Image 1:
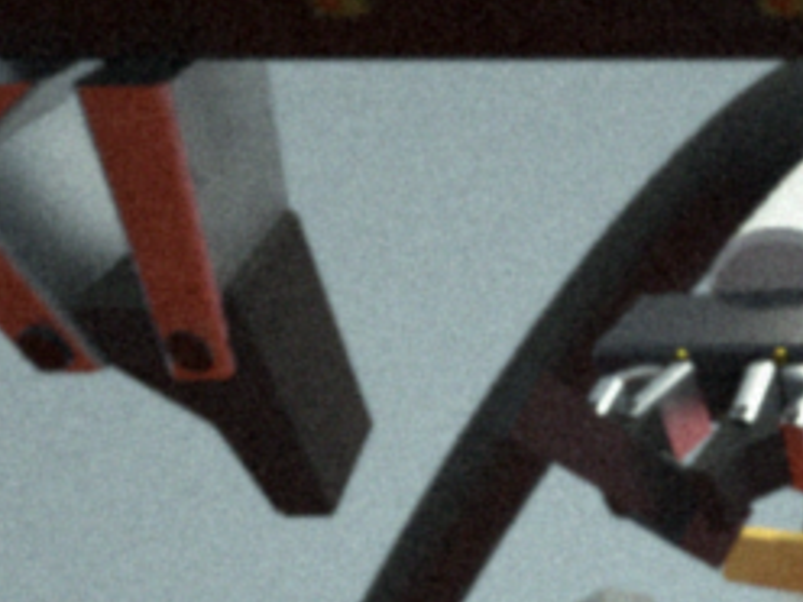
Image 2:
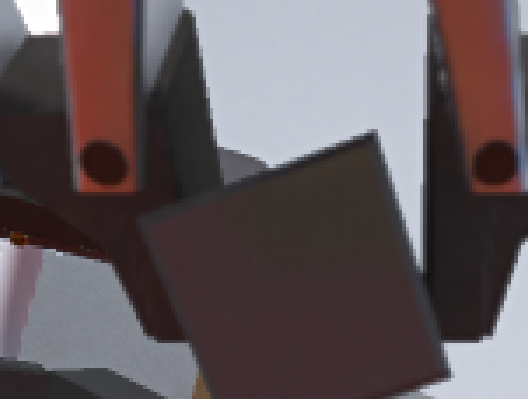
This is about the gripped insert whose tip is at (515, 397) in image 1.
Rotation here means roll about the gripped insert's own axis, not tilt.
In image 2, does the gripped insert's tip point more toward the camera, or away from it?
away
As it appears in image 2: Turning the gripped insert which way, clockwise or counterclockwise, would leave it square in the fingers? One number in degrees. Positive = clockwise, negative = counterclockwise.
18.5
